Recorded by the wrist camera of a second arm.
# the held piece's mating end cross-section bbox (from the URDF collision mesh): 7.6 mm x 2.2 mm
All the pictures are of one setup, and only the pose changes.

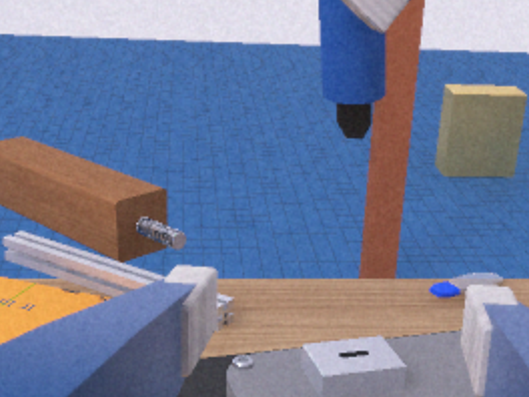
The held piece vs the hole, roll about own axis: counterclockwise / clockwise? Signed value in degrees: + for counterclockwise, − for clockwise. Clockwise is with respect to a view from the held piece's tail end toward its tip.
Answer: -29

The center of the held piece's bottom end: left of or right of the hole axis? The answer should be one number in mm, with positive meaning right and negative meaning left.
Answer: -3.9

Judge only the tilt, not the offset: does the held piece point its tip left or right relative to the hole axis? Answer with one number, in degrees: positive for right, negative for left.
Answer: 5

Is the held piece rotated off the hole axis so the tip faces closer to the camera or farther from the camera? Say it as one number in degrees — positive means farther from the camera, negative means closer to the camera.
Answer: 13

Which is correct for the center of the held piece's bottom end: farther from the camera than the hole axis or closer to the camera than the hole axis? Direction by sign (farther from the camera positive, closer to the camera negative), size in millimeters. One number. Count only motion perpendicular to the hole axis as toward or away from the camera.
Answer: -1.3
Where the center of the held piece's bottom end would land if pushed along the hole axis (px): [337, 355]
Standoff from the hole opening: 53.8 mm

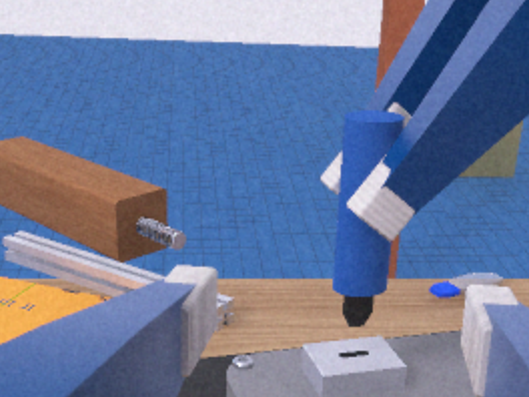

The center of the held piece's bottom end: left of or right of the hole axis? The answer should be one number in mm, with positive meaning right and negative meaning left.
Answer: 0.0

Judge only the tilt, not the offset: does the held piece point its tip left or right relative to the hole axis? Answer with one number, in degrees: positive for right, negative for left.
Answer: 0

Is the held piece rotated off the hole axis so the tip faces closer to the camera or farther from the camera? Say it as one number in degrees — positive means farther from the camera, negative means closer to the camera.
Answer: 0

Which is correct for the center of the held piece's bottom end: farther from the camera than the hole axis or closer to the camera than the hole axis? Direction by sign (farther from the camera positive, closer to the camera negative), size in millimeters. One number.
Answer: 0.0
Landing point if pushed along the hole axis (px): [353, 354]
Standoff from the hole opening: 7.9 mm

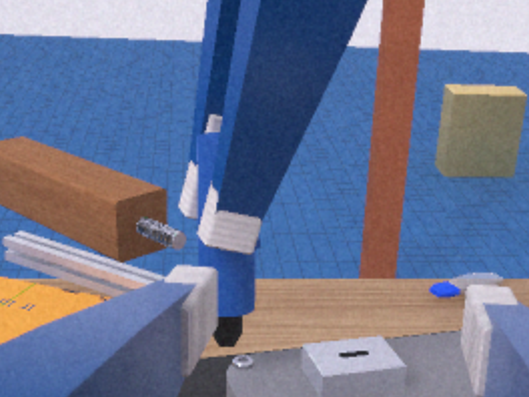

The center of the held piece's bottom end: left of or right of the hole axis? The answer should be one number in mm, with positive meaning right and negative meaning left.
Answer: -31.1

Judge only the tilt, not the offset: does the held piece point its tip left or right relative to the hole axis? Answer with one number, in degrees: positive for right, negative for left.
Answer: 0

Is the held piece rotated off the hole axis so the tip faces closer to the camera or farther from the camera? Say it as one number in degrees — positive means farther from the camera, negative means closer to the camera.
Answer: -1

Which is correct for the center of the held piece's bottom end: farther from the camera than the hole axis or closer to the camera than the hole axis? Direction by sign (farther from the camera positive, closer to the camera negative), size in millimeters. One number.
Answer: -2.1
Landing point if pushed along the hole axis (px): [226, 351]
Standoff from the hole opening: 1.8 mm

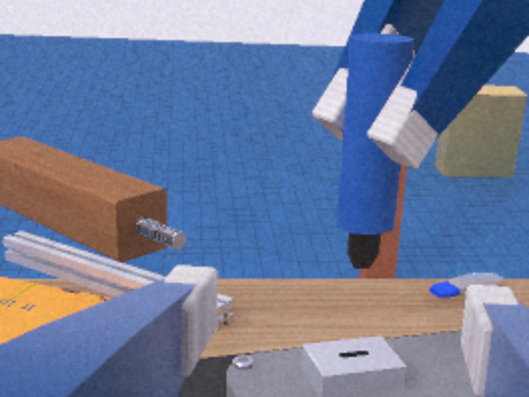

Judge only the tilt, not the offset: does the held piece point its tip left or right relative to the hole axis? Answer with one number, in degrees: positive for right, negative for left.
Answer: 0

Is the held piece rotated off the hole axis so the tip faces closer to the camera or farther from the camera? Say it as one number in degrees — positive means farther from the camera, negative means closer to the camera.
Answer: 0

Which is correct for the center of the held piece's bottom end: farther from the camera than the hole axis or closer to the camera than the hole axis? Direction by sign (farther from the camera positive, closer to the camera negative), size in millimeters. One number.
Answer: -3.7
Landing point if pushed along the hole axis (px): [353, 361]
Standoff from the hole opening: 24.7 mm
